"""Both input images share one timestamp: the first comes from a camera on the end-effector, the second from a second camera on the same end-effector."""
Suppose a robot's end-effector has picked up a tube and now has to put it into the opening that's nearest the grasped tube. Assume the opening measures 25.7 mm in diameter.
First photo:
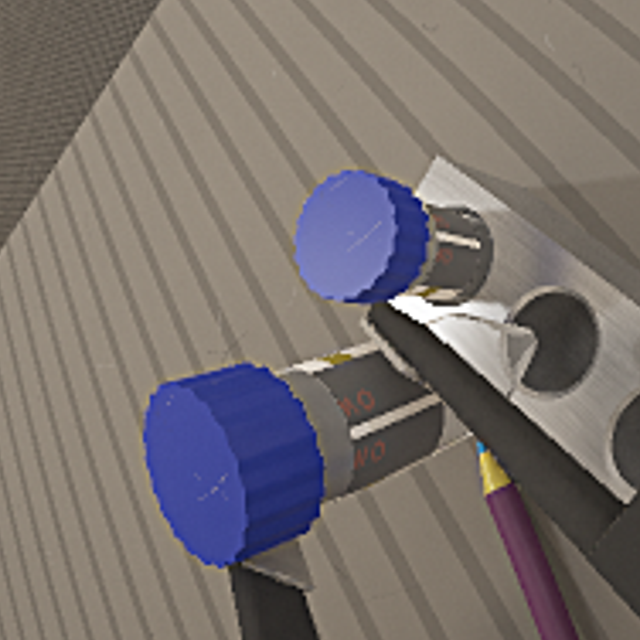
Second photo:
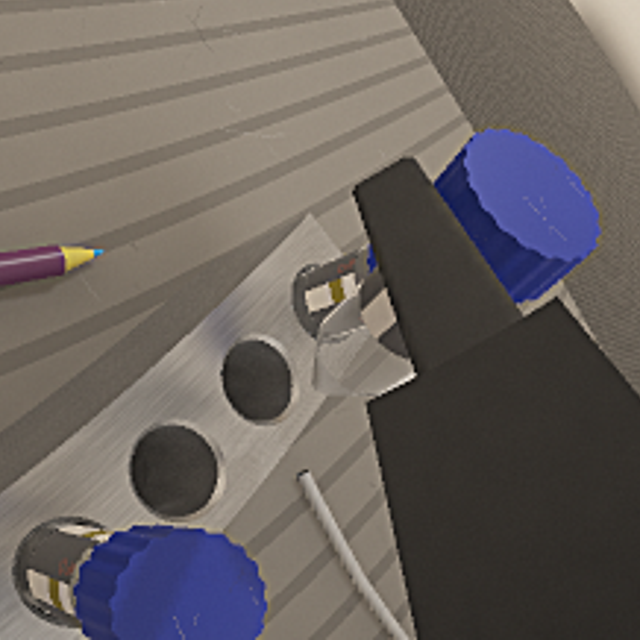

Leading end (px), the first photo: (525, 341)
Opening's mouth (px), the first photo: (548, 342)
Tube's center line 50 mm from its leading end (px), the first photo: (361, 415)
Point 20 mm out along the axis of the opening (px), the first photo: (513, 342)
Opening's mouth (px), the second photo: (262, 379)
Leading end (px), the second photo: (322, 383)
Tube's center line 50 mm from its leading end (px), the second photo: (430, 293)
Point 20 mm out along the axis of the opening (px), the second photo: (309, 367)
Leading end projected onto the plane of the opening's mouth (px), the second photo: (261, 397)
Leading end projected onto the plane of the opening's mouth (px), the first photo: (568, 341)

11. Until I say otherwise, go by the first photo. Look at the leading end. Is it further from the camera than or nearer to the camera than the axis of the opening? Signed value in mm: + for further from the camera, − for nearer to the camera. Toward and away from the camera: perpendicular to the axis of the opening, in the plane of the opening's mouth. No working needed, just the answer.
-5

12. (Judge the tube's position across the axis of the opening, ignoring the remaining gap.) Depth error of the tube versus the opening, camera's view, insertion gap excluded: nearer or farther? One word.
nearer

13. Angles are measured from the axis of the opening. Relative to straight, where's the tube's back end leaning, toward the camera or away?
It's leaning away from the camera.

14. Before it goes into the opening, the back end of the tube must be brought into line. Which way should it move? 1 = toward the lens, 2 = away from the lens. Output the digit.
1

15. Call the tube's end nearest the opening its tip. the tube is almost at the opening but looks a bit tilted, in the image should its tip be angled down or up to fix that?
its tip should be angled down.

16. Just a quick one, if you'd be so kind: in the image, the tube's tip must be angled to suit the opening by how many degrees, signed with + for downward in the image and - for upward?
+17°

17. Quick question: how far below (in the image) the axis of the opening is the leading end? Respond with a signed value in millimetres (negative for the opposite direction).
0

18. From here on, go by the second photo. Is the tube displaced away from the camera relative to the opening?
No

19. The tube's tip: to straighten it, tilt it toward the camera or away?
Toward, by 12°.

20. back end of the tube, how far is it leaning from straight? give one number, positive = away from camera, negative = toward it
-12°
